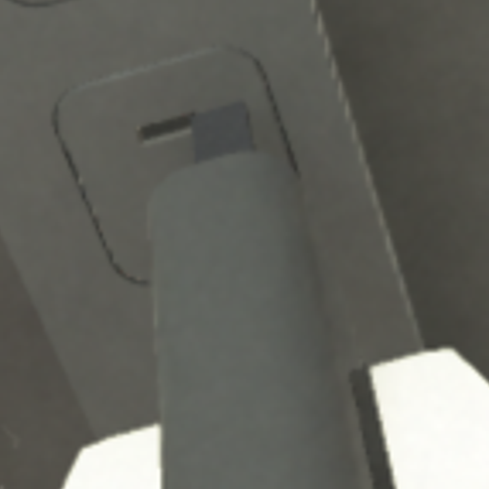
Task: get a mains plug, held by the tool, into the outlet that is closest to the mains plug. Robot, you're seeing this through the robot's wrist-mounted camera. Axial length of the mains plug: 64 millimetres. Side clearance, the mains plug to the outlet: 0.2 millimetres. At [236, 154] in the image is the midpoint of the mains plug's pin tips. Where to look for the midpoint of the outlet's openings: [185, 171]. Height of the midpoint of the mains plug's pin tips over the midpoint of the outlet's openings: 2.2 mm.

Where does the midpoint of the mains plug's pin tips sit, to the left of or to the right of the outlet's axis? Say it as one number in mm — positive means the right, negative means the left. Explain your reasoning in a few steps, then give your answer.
Tip at [236, 154], outlet at [185, 171]
Gap along the axis ≈ 2.2 mm
Pushed straight in, it lands at [234, 143]
Its miss has a component of 52.1 px to the right
Scale that way ≈ 8.68 px/mm
Offset = 52.1 / 8.68 = 6.0 mm
Final answer: +6.0

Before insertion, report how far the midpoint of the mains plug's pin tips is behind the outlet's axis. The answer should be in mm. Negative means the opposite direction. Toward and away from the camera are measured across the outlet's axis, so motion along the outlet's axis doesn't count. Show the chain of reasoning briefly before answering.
Tip at [236, 154], outlet at [185, 171]
Gap along the axis ≈ 2.2 mm
Pushed straight in, it lands at [234, 143]
Its miss has a component of 22.6 px toward the viewer
Scale that way ≈ 7.01 px/mm
Offset = 22.6 / 7.01 = 3.2 mm
Final answer: -3.2

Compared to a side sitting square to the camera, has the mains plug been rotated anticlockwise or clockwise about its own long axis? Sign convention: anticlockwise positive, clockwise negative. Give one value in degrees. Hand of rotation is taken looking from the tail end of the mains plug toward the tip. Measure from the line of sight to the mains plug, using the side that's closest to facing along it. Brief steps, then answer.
Across its tip, its midline runs from [209, 162] to [262, 146]
Square to the camera, that would run from [208, 158] to [263, 150]
So it's rolled about 11° anticlockwise
Final answer: +11

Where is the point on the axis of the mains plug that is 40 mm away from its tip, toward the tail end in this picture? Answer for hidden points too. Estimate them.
[276, 426]

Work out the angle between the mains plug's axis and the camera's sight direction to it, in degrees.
37°

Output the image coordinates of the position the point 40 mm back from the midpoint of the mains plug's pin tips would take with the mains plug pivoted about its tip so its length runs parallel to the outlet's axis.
[276, 426]

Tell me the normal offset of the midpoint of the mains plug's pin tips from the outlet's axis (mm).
6.8 mm
